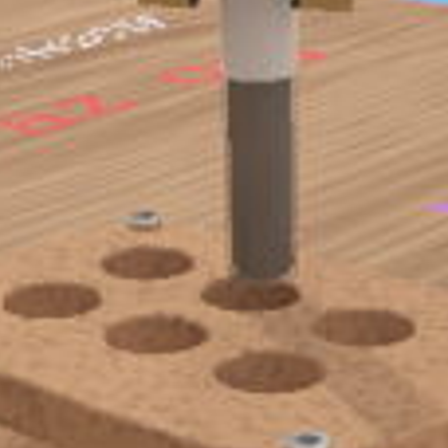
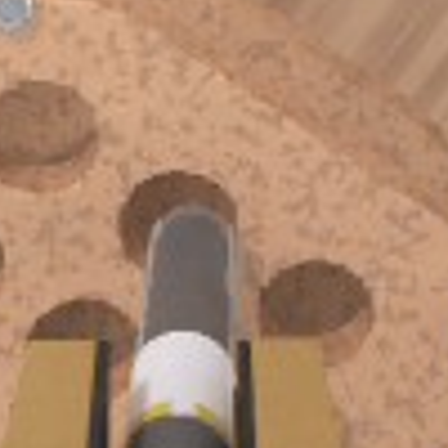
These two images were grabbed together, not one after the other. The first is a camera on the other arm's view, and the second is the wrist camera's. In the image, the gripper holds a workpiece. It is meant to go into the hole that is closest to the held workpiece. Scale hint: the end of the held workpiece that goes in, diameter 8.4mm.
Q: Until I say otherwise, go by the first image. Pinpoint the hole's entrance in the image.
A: (250, 292)
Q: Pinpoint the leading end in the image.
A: (263, 276)
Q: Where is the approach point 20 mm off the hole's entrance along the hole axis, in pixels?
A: (250, 127)
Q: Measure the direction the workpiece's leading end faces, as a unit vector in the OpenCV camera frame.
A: [0.04, 0.94, 0.35]
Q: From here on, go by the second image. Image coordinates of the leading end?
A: (193, 241)
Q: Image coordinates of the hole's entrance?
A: (178, 229)
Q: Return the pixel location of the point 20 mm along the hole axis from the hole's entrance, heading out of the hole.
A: (173, 339)
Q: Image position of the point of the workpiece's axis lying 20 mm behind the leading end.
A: (185, 351)
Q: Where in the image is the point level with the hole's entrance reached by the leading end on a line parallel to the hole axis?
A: (193, 230)
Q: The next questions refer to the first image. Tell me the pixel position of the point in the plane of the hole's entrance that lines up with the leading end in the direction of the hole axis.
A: (263, 293)
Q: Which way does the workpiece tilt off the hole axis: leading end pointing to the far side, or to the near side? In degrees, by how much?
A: 1° to the near side
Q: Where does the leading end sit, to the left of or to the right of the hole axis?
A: Right
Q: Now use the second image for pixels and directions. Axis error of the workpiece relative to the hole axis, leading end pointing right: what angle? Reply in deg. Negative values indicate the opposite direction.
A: 1
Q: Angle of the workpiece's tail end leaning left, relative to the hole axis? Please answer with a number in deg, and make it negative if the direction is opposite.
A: 1
